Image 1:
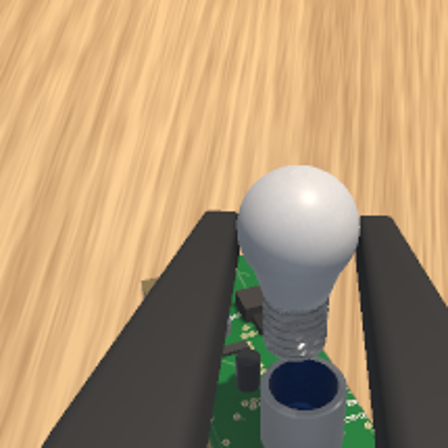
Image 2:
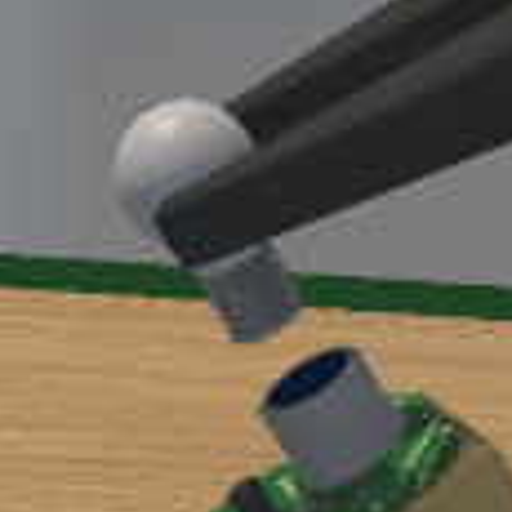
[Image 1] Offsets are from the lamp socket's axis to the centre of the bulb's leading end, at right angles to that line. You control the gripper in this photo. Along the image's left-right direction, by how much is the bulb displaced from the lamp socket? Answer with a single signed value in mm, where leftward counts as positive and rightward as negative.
+2 mm

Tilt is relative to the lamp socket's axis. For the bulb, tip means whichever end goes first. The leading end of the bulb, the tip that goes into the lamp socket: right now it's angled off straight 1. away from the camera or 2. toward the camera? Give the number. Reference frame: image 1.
1

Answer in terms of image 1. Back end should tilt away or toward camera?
away

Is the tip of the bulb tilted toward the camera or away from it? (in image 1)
away
